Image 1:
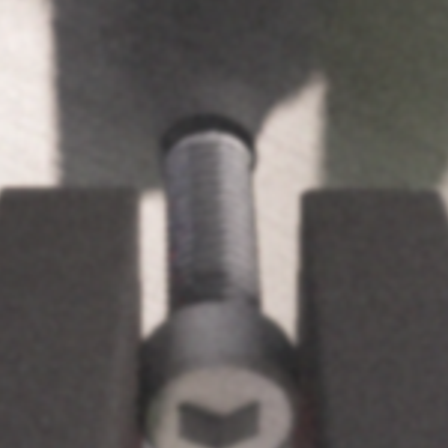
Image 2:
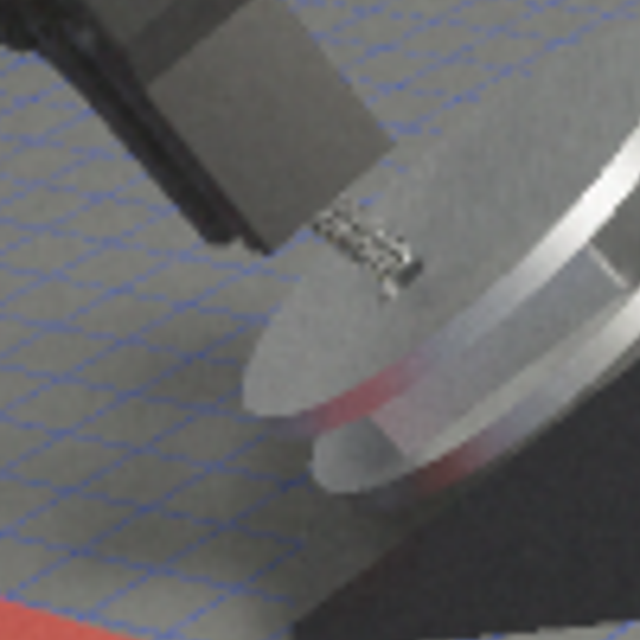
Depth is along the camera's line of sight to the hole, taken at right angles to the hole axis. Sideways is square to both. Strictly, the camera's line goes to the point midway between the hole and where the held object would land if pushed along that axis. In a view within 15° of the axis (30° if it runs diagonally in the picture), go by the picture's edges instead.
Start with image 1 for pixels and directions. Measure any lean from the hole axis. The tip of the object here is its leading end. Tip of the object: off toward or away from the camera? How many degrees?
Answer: Toward, 7.3°

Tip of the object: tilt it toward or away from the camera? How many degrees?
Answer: Away, 7.3°

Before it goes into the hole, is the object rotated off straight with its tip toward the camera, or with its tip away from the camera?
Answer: It's rotated with its tip toward the camera.

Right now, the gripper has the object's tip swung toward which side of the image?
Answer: Left

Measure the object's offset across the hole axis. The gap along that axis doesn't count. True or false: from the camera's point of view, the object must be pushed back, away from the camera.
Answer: True
